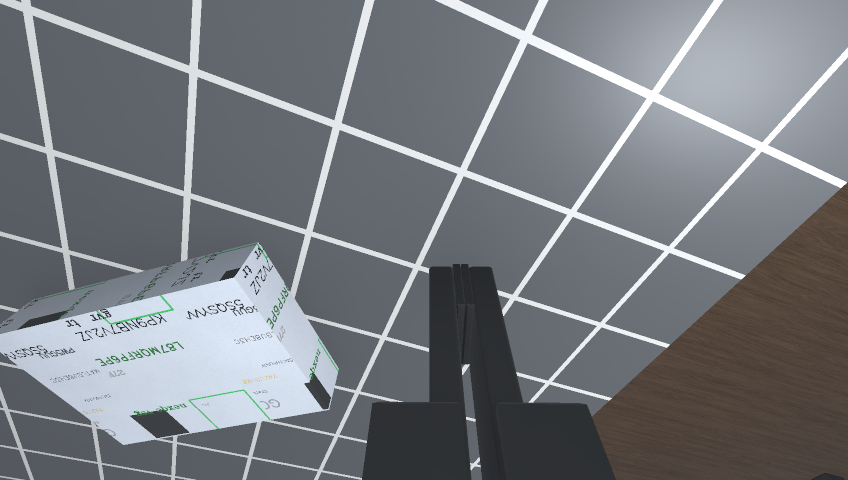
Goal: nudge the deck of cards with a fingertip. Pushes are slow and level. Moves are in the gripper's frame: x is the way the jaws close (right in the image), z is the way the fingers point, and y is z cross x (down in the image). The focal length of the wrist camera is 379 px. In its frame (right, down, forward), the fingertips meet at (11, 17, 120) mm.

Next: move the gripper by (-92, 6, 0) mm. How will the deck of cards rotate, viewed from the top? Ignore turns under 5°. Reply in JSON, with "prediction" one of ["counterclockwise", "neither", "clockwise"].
{"prediction": "counterclockwise"}
